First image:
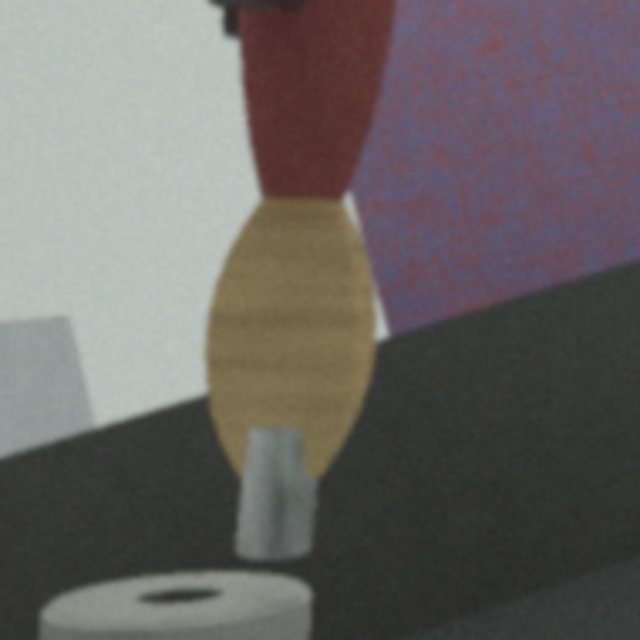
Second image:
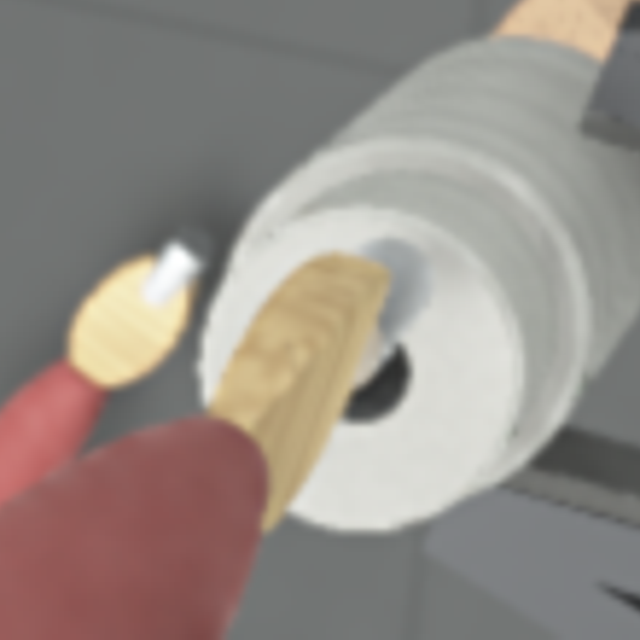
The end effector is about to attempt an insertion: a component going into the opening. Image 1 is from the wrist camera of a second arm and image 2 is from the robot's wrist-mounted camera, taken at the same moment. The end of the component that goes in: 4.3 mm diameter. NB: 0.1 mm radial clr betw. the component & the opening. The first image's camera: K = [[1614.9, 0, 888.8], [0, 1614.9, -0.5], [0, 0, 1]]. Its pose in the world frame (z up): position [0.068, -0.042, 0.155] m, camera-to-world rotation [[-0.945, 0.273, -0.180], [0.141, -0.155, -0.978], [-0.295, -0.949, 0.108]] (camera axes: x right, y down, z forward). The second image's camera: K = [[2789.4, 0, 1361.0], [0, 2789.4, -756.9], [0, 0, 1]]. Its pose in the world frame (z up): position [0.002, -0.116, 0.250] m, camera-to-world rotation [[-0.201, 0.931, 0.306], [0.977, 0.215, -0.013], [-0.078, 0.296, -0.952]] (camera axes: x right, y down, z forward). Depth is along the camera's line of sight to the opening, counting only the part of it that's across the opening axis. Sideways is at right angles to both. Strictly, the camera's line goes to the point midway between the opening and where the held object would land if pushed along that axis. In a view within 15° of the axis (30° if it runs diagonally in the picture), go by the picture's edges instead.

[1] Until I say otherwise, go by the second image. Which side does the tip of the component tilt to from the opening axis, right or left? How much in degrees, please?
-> 2 degrees left

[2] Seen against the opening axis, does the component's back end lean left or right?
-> right

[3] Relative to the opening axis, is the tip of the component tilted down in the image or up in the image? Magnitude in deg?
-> 1 degree down
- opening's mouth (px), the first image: (180, 595)
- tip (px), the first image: (273, 551)
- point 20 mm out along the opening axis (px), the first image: (202, 269)
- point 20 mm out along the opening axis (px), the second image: (172, 576)
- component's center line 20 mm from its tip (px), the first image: (300, 227)
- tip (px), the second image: (388, 282)
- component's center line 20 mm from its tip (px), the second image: (221, 462)
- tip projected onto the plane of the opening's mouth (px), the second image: (409, 260)

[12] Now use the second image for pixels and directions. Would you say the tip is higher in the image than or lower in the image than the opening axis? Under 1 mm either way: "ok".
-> higher
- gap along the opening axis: 3 mm
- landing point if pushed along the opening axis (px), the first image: (271, 596)
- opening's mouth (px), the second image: (359, 372)

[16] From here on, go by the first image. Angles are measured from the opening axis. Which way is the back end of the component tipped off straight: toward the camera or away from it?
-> The back end is tipped toward the camera.

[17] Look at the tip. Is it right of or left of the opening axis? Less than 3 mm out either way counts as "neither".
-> right

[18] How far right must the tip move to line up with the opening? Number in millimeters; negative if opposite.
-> -5
